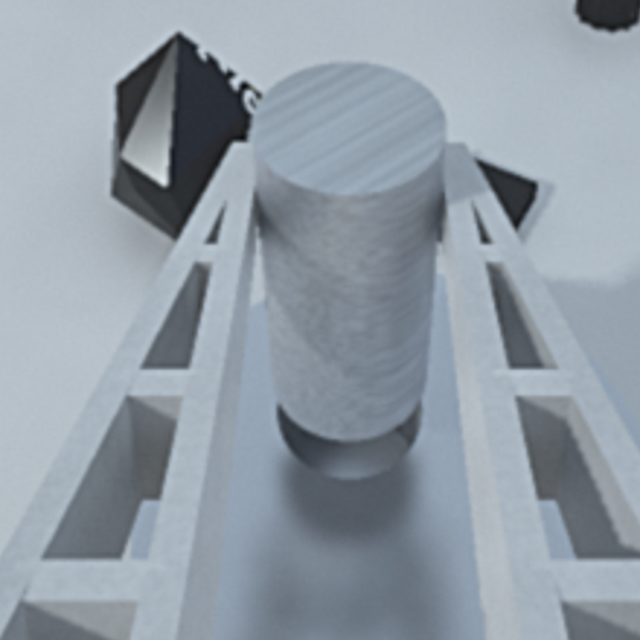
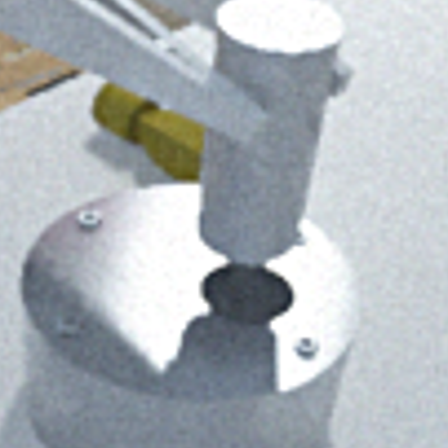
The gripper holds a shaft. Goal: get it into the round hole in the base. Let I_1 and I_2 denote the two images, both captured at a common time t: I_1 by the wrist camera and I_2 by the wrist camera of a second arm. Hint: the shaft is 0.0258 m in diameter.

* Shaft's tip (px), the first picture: (349, 367)
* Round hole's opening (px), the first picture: (349, 407)
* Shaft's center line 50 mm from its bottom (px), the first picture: (349, 146)
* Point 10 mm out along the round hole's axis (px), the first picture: (349, 374)
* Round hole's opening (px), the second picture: (247, 291)
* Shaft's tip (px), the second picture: (246, 232)
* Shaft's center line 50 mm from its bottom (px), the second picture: (277, 40)
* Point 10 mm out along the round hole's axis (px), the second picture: (252, 260)
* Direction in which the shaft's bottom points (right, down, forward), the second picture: [-0.04, 0.70, 0.72]
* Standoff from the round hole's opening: 16.8 mm
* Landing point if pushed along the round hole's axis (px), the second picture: (237, 285)
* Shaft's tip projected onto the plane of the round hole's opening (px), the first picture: (349, 424)

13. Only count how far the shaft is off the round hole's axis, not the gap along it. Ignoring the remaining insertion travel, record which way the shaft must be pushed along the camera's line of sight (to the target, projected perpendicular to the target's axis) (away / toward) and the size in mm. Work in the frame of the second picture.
Toward, 1.8 mm

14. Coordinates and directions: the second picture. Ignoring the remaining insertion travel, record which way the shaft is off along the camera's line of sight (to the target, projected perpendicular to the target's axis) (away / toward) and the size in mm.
Away, 1.8 mm

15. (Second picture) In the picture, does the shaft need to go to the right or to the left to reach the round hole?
It needs to go to the right.

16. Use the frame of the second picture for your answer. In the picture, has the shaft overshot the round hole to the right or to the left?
It has overshot to the left.
